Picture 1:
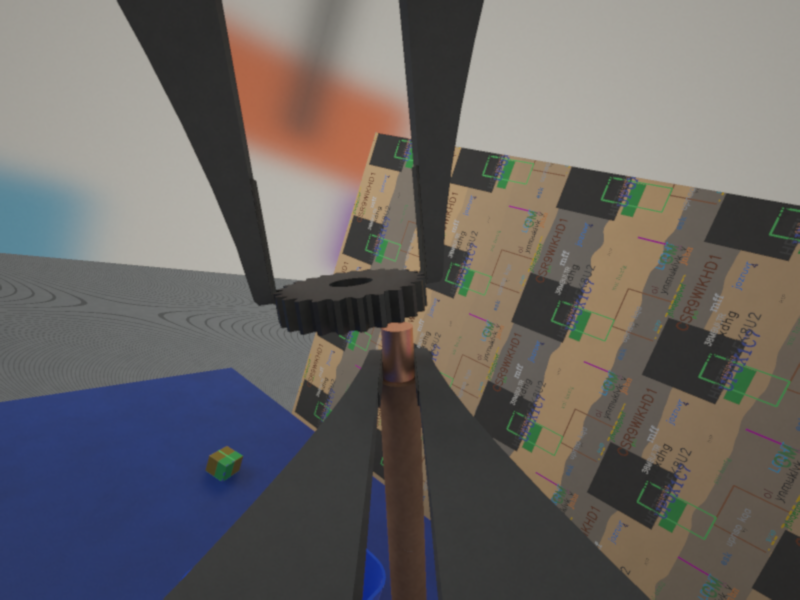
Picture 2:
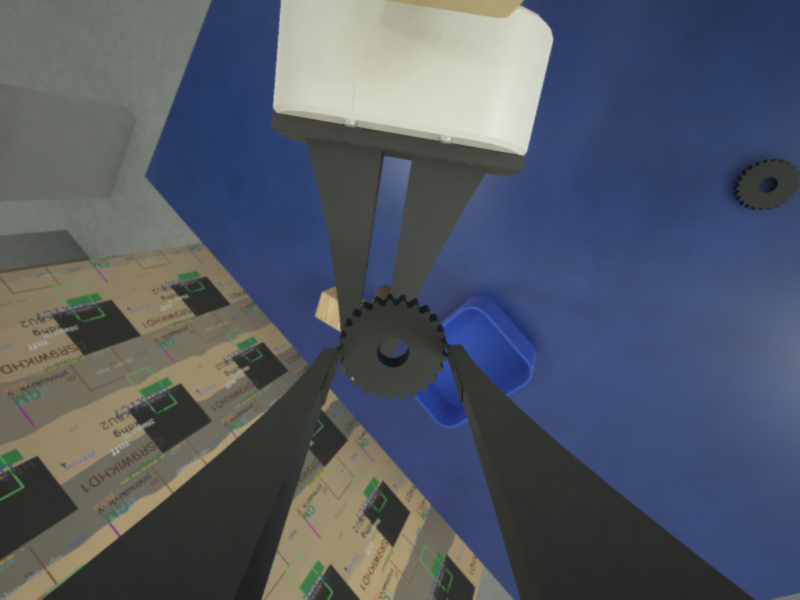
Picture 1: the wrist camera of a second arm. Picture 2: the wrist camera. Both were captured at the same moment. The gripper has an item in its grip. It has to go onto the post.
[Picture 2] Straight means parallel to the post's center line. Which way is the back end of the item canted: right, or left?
It's canted right.
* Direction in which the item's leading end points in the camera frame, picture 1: [0.10, 0.97, 0.24]
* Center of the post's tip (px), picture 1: (396, 326)
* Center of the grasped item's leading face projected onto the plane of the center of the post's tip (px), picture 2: (394, 332)
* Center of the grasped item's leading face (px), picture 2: (393, 343)
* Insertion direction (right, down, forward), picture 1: [0.04, 0.97, 0.24]
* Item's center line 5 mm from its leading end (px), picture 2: (393, 349)
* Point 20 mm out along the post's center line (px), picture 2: (354, 398)
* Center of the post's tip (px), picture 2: (362, 372)
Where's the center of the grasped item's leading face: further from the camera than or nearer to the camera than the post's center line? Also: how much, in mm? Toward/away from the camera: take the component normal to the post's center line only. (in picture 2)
Nearer, 21 mm
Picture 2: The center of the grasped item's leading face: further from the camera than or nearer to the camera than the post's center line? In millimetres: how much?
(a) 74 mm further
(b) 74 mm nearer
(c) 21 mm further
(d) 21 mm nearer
d
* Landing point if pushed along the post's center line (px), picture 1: (357, 350)
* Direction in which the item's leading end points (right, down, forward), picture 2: [-0.01, -0.29, 0.96]
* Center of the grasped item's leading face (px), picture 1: (354, 310)
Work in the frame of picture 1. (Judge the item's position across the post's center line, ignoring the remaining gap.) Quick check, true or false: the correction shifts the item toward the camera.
False
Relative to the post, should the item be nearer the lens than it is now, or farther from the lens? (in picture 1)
Farther
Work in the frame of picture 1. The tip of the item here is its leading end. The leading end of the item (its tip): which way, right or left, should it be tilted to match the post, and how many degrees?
Left, 3°
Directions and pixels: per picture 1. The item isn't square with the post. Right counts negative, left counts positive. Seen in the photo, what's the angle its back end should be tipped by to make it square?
-3°
